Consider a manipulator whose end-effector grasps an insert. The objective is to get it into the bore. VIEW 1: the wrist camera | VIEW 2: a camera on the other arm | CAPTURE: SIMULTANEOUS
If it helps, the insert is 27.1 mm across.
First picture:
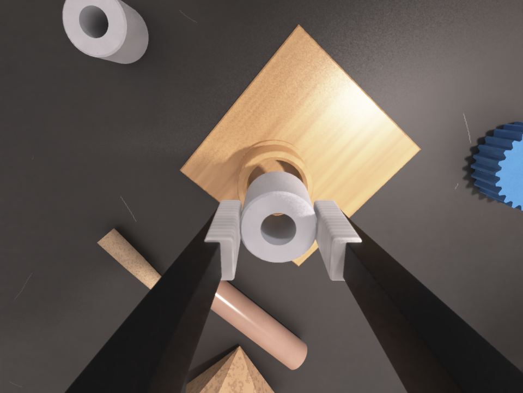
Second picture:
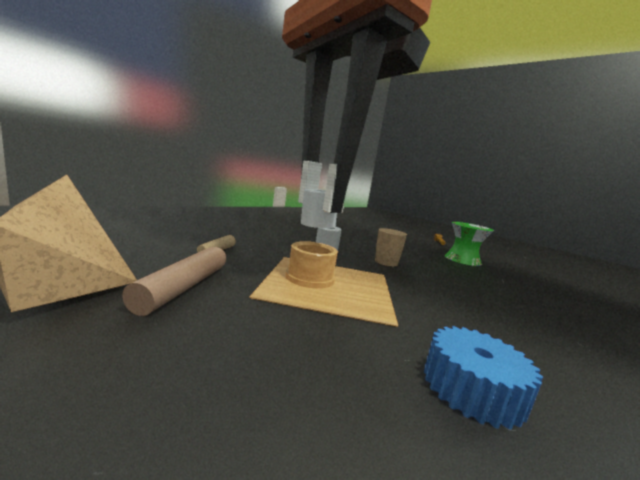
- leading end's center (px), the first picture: [277, 202]
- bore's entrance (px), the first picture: [275, 189]
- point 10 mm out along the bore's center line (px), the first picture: [276, 195]
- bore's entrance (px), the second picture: [314, 247]
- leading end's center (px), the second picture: [318, 224]
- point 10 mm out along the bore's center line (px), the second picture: [316, 235]
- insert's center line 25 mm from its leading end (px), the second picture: [321, 192]
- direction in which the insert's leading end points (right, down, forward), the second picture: [-0.10, 0.97, 0.24]
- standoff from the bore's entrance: 19 mm
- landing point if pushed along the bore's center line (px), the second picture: [314, 247]
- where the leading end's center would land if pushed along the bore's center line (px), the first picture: [275, 189]
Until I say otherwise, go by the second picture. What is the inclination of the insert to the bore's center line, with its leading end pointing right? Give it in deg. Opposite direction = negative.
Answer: 2
